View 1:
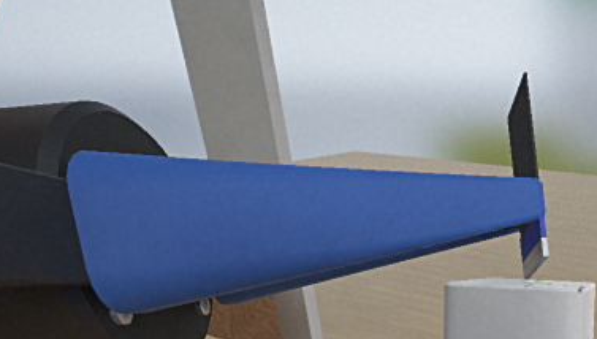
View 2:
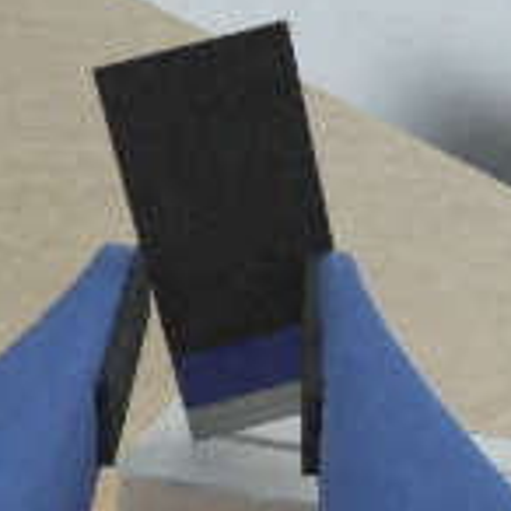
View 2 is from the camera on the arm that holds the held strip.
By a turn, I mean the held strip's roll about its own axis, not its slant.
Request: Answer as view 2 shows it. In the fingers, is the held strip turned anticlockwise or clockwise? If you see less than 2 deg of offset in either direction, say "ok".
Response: anticlockwise
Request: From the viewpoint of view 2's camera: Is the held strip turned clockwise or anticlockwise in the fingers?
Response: anticlockwise
